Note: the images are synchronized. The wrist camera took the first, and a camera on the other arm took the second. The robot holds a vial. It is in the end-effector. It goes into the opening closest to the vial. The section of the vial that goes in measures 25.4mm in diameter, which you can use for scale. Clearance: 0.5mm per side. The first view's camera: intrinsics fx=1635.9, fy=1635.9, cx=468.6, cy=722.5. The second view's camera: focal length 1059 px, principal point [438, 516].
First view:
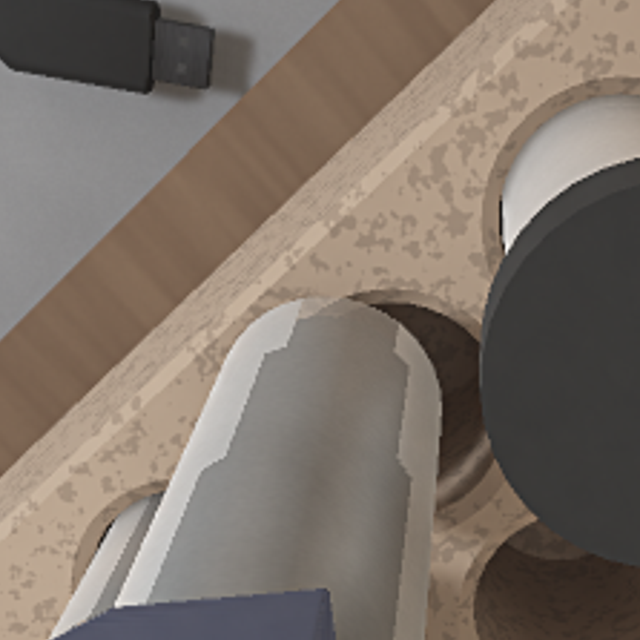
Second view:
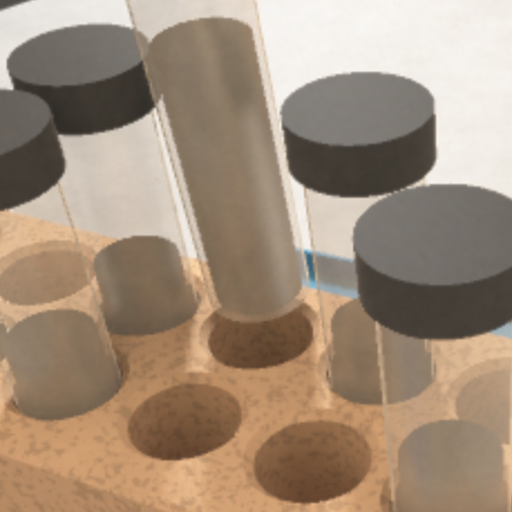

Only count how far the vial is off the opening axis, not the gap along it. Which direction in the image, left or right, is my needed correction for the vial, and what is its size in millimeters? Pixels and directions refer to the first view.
Right, 7.5 mm

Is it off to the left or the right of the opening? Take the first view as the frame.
left

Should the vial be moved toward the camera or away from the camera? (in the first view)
away from the camera

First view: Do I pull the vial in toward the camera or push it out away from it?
Push it out away from the camera, 1.6 mm.

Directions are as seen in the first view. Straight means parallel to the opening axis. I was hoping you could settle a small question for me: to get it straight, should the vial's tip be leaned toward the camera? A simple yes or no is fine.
No

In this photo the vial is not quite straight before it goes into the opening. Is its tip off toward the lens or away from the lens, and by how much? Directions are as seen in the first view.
Toward the lens, 2°

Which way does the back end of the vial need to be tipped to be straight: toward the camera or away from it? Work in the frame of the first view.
The back end needs to be tipped toward the camera.
